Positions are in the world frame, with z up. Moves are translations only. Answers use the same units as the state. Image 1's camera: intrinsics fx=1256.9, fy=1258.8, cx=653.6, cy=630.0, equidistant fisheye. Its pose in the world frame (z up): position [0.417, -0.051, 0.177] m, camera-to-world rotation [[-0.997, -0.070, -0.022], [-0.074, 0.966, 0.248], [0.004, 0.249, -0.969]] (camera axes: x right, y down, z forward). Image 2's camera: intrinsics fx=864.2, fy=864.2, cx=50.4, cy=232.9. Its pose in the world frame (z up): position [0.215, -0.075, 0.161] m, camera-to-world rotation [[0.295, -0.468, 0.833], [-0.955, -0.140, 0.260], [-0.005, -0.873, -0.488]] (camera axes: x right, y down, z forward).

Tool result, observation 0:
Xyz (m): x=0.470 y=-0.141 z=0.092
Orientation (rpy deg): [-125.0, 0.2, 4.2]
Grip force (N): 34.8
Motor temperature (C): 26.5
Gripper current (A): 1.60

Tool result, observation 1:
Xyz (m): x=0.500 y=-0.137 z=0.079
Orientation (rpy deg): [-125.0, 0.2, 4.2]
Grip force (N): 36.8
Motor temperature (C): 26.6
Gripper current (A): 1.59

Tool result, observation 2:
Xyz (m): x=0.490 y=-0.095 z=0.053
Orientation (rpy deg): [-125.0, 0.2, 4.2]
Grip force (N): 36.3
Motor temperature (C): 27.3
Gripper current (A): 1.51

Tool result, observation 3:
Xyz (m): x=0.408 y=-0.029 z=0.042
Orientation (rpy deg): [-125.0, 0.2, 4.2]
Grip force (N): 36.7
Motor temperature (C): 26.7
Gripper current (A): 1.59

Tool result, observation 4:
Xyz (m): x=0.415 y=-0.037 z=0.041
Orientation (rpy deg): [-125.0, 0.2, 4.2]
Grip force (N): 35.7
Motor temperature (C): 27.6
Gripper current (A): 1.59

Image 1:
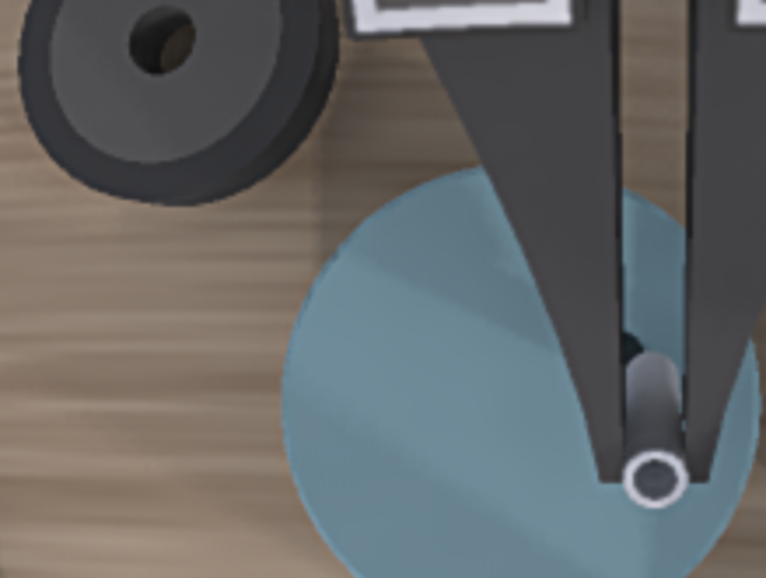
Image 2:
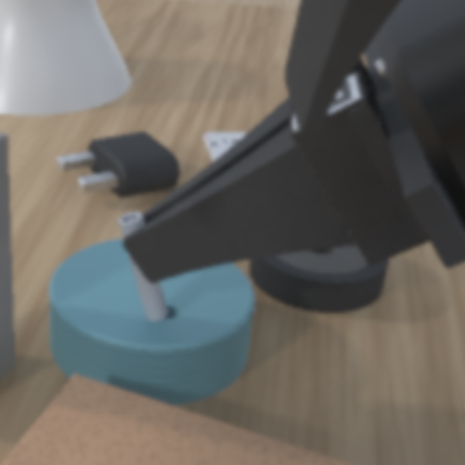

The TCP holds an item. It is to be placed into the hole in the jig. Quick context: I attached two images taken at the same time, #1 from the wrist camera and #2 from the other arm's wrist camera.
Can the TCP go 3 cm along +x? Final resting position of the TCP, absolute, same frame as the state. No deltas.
x=0.445 y=-0.037 z=0.041
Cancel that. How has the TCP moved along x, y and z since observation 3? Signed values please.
x=0.007 y=-0.008 z=-0.001
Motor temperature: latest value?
27.6 C
